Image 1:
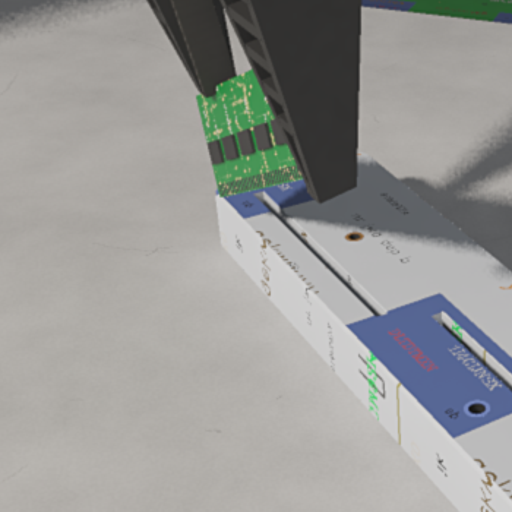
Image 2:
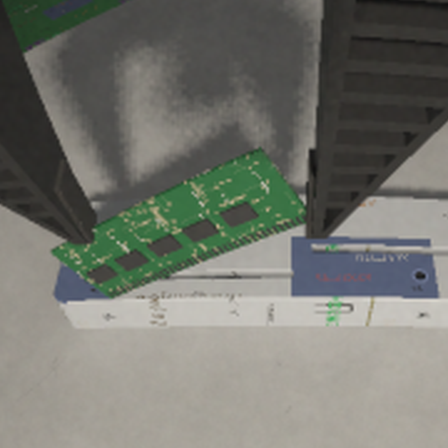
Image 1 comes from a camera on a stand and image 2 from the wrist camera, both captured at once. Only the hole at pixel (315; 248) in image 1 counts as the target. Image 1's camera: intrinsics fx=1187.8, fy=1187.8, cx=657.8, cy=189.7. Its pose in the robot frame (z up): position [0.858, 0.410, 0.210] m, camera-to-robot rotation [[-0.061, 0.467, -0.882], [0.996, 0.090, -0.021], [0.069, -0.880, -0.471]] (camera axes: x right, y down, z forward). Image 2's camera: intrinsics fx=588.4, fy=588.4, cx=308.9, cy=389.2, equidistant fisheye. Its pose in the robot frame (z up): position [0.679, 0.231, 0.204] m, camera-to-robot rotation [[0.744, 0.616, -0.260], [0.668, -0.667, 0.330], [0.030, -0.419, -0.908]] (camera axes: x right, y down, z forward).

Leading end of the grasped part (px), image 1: (267, 187)
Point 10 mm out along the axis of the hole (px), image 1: (312, 219)
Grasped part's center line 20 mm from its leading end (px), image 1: (251, 115)
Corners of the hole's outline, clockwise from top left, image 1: (253, 193), (263, 191), (386, 312), (375, 315)
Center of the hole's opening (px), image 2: (185, 275)
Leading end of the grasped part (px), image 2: (202, 261)
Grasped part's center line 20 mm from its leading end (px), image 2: (164, 225)
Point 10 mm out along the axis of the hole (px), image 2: (181, 259)
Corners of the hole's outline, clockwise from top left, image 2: (85, 275), (292, 270), (292, 277), (83, 281)
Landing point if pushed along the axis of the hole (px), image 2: (212, 311)
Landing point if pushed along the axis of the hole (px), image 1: (277, 283)
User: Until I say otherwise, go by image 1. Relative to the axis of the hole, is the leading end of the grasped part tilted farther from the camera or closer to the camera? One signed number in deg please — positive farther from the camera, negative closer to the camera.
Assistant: -28
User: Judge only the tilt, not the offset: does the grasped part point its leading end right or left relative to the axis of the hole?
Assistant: Right
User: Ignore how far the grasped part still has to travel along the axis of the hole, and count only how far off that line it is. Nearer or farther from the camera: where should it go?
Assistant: farther
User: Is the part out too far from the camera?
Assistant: No
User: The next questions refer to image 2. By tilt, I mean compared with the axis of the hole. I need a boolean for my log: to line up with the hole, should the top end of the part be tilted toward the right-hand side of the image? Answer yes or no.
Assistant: yes
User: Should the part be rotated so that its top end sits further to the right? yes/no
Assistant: yes
